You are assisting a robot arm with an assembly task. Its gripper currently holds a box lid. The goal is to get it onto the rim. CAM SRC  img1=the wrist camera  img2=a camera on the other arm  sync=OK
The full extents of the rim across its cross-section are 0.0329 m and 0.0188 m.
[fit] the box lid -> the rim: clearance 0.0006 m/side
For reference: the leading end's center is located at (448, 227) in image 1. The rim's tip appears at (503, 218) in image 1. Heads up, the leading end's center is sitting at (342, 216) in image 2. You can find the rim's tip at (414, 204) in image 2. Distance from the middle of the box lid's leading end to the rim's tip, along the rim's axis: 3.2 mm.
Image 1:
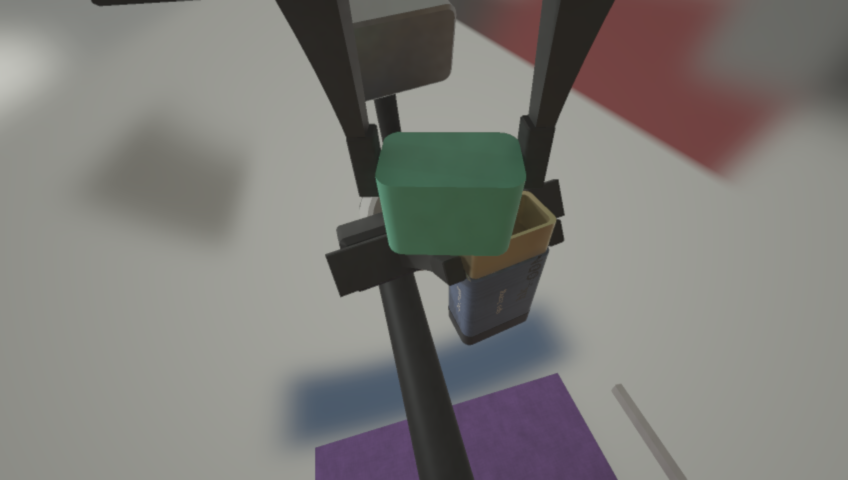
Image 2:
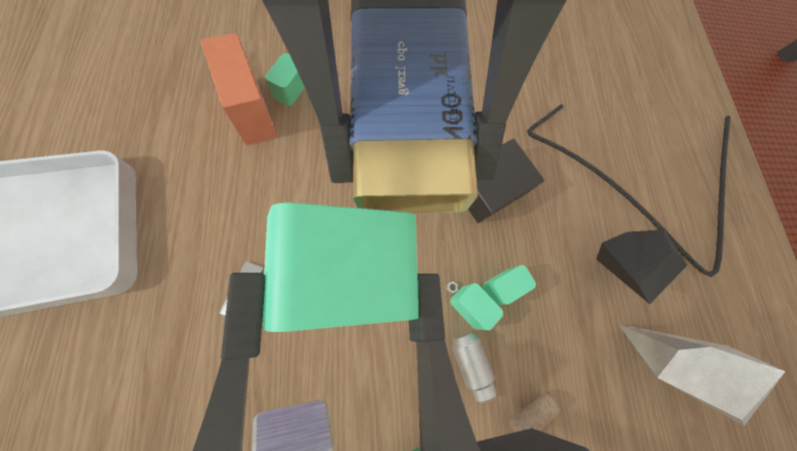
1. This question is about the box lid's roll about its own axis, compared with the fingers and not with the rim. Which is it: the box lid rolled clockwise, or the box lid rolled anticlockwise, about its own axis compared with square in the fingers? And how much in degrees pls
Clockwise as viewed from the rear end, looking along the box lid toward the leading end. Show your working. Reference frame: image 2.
Across its leading end, its midline runs from (269, 210) to (403, 220)
Square in the fingers, that would run from (269, 212) to (405, 219)
So it's rolled about 4° clockwise
Answer: Clockwise, 4 degrees
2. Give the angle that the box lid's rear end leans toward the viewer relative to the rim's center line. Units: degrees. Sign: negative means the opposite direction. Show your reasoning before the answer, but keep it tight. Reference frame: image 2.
If it were straight, the box lid would be seen about 76° from end-on
It's seen about 79° from end-on
Its rear end leans 79 - 76 = 3° away from the viewer, so its leading end points toward the viewer
Answer: -3
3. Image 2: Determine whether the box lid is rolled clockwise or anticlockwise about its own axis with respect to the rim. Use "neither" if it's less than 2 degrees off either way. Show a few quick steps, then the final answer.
Across its leading end, its midline runs from (269, 210) to (403, 220)
Matched to the rim, that would run from (274, 217) to (410, 215)
So it's rolled about 26° clockwise
Answer: Clockwise
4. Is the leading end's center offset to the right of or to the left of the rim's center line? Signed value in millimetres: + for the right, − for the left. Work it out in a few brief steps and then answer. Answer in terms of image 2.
Leading end at (342, 216), rim at (414, 204)
Gap along the axis ≈ 3.2 mm
Pushed straight on, it lands at (343, 205)
Its miss has a component of 71.5 px to the left
Scale that way ≈ 3.55 px/mm
Offset = 71.5 / 3.55 = 20.1 mm
Answer: -20.1
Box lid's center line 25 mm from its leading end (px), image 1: (450, 165)
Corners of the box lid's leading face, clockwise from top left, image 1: (395, 201), (503, 202), (510, 257), (387, 254)
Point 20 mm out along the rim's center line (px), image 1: (510, 170)
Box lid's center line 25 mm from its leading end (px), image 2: (341, 309)
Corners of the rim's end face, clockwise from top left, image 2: (351, 195), (480, 193), (465, 212), (360, 214)
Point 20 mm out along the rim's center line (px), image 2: (417, 275)
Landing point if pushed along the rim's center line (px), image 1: (448, 233)
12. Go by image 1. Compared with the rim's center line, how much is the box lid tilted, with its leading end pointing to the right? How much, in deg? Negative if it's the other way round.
-1
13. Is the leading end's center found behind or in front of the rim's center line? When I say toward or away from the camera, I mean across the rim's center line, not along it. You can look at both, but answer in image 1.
In front
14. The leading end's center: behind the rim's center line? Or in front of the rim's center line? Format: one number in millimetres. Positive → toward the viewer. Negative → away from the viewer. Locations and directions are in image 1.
9.3
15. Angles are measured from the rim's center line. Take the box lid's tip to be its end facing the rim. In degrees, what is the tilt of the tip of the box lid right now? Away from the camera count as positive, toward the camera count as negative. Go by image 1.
+3°
